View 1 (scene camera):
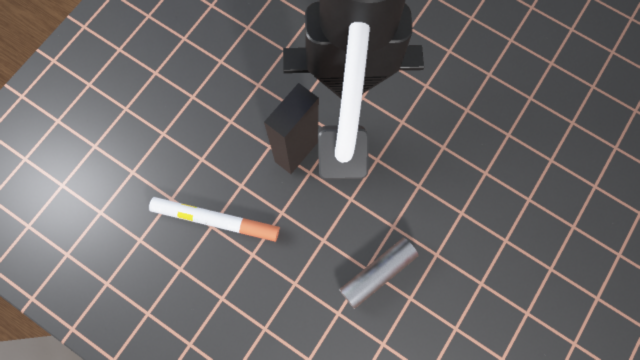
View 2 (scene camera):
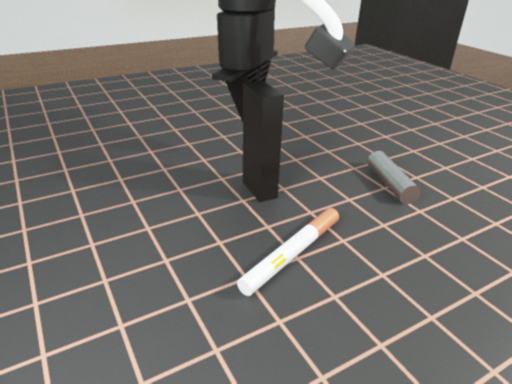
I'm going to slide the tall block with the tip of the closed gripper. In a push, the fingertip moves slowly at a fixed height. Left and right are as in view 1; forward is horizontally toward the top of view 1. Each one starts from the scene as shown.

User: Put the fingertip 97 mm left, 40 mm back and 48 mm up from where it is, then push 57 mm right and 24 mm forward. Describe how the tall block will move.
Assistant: It starts to tip over.

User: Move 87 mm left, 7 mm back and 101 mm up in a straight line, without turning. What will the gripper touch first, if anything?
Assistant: Nothing

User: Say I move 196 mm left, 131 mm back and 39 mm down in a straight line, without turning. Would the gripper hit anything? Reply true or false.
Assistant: true
